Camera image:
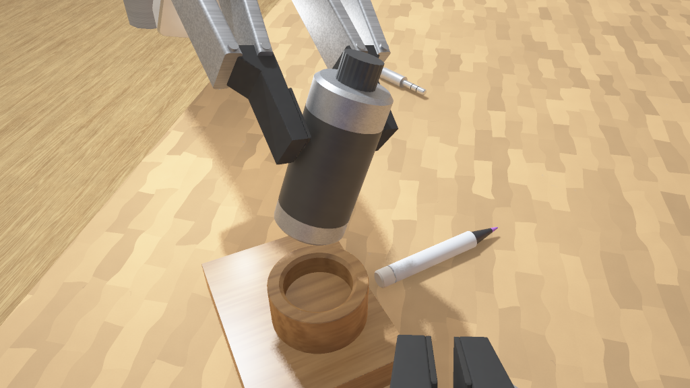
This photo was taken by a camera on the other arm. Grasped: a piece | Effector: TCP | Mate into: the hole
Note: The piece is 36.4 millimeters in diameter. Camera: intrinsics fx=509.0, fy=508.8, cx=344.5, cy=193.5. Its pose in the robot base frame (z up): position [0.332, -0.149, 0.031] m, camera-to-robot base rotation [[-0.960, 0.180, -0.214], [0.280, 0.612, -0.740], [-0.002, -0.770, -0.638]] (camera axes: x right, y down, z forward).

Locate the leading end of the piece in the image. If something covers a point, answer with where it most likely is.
(308, 225)
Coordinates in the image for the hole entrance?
(317, 280)
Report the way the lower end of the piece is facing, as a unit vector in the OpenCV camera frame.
[-0.30, 0.84, 0.45]
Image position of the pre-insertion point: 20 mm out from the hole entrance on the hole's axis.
(316, 254)
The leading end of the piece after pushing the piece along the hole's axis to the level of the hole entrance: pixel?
(311, 271)
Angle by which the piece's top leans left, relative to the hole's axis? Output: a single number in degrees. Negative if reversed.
-19
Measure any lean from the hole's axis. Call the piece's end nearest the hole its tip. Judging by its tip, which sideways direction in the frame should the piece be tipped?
Right
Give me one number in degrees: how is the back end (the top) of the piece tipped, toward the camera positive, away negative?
-10°
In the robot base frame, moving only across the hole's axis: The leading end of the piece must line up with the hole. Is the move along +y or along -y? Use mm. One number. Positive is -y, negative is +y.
-7.7
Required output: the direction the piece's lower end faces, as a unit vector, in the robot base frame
[0.34, 0.10, -0.93]
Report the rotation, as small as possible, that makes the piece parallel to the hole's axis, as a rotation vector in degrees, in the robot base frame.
[-6, 20, 0]
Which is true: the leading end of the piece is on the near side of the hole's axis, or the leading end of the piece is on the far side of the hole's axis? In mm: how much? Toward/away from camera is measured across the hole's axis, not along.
far side, 7.2 mm
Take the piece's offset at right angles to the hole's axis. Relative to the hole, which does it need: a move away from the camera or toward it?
toward
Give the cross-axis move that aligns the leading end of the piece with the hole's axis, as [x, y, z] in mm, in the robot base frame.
[-1.7, 7.7, 0.0]
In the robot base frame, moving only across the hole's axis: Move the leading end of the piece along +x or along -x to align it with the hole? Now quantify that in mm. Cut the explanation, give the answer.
-x, 1.7 mm
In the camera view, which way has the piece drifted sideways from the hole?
To the left
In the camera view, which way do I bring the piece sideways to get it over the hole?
To the right
